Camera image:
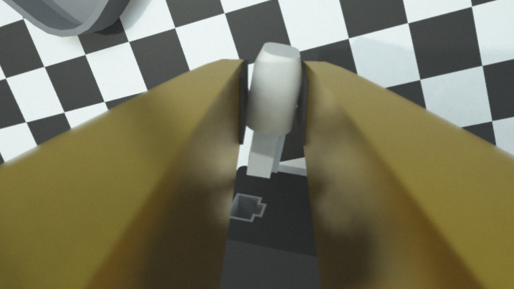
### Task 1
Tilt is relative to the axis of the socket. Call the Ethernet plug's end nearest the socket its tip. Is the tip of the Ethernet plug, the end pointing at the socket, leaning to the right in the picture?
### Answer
No
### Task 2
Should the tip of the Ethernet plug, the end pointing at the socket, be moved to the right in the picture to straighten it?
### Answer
Yes
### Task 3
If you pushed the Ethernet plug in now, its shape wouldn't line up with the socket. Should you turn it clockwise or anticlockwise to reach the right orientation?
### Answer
Turn it clockwise.
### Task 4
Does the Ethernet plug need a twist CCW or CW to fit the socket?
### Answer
It needs an 11° twist CW.
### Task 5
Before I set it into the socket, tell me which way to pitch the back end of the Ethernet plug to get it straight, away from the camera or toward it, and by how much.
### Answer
Away from the camera by 4°
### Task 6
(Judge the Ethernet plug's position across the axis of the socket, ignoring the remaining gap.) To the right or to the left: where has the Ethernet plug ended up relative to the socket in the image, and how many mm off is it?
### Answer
To the right, 3.4 mm
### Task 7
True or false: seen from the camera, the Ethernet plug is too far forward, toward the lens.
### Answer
True
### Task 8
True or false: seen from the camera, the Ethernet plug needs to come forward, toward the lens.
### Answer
False
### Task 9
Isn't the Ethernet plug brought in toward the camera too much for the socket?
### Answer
Yes
